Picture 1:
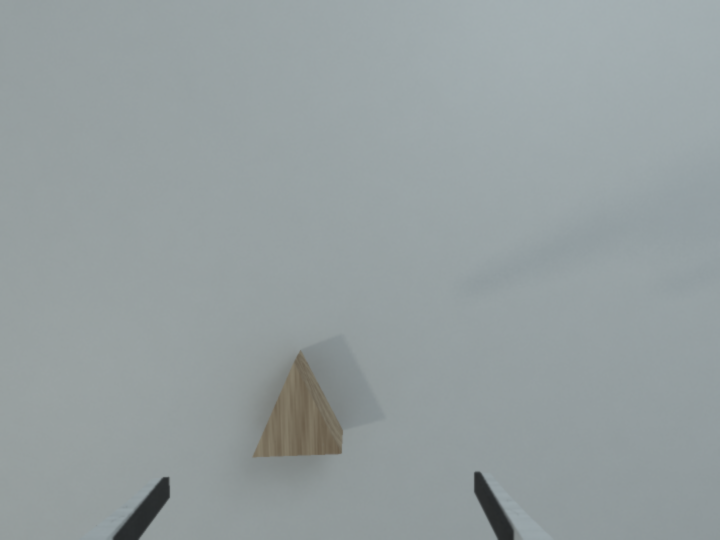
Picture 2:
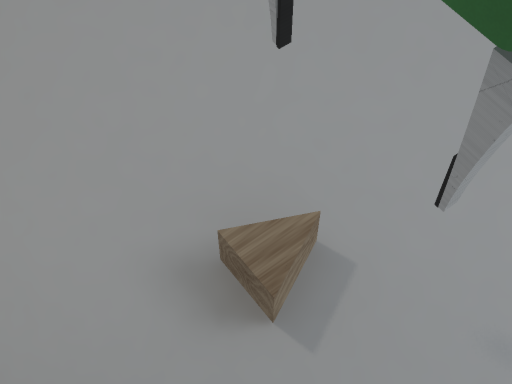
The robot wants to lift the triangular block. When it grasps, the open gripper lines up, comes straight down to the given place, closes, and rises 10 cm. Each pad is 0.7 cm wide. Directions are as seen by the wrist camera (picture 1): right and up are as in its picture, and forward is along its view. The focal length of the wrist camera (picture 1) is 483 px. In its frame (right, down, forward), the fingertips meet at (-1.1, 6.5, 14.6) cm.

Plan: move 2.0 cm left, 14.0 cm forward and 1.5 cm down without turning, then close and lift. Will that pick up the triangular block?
Yes

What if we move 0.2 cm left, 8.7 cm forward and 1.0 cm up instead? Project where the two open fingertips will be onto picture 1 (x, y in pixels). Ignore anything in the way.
(236, 384) and (426, 382)

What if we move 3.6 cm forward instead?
(208, 443) and (451, 439)

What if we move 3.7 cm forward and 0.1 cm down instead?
(208, 446) and (451, 442)

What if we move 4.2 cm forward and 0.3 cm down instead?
(213, 446) and (448, 442)

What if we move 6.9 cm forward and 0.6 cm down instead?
(231, 431) and (437, 428)

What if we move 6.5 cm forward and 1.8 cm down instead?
(228, 461) and (439, 458)
